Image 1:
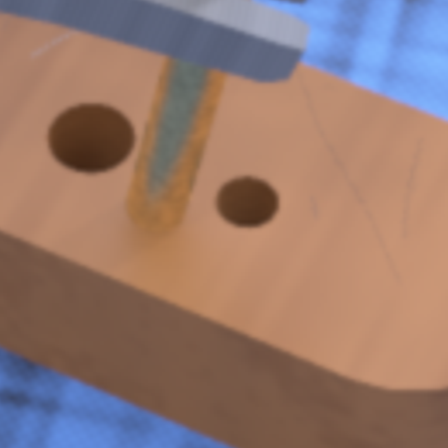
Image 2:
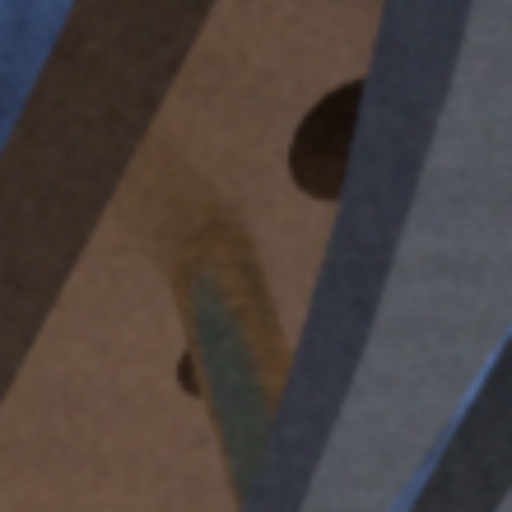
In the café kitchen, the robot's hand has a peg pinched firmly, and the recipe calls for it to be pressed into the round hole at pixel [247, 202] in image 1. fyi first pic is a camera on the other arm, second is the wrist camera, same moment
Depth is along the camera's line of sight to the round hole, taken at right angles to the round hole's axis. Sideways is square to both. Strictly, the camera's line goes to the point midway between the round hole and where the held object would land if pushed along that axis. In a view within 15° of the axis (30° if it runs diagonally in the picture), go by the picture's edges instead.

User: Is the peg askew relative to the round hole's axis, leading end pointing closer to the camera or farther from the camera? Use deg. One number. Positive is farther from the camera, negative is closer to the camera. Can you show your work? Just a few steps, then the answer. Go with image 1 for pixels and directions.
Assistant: If it were straight, the peg would be seen about 36° from end-on
It's seen about 38° from end-on
Its rear end leans 38 - 36 = 2° farther from the camera, so its leading end points closer to the camera
Final answer: -2
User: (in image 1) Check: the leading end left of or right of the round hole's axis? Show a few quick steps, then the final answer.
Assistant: Leading end at (154, 209), round hole at (247, 202)
Gap along the axis ≈ 0.5 mm
Pushed straight in, it lands at (154, 213)
Its miss has a component of 92.4 px left
Scale that way ≈ 13.04 px/mm
Offset = 92.4 / 13.04 = 7.1 mm
Final answer: Left
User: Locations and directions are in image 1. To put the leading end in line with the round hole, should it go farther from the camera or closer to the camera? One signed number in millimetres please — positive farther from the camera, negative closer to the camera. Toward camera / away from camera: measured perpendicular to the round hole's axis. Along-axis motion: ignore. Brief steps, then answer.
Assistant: Image 1: leading end at (154, 209), round hole at (247, 202)
Image 2: leading end at (210, 258), round hole at (221, 362)
Let g be the gap along the axis, d the offset away from image 1's camera, and s the offset to the right in image 1
s ≈ -7.1 mm
In image 1 it looks -1.0 mm out along the axis: 0.59 g + 0.81 d + 0.02 s = -1.0
In image 2 it looks 1.3 mm across the axis (right is positive): 0.93 d - 0.36 s = 1.3
Solving: g = 0.4 mm, d = -1.4 mm
Final answer: 1.4
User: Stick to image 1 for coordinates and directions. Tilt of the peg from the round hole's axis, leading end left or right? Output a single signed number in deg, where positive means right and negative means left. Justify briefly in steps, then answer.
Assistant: Leading end at (154, 209)
10 mm back along its center line: (177, 129)
If it were straight, that would be at (155, 129)
The difference has a component of 22.6 px right
At about 13.63 px/mm, that's 22.6 / 13.63 = 1.7 mm
Its rear end leans asin(1.7 / 10) = 10° that way, so its leading end points left
Final answer: -10
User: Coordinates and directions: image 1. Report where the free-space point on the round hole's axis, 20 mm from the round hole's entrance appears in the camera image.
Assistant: (256, 34)
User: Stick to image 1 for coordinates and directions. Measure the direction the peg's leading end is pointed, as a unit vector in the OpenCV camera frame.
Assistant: [-0.17, 0.51, 0.84]
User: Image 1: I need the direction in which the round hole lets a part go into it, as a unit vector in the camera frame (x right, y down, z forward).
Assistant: [0.00, 0.51, 0.86]
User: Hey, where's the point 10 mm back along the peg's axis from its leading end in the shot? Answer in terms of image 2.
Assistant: (251, 391)
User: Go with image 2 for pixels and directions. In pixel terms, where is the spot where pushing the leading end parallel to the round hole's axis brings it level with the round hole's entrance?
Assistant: (208, 253)
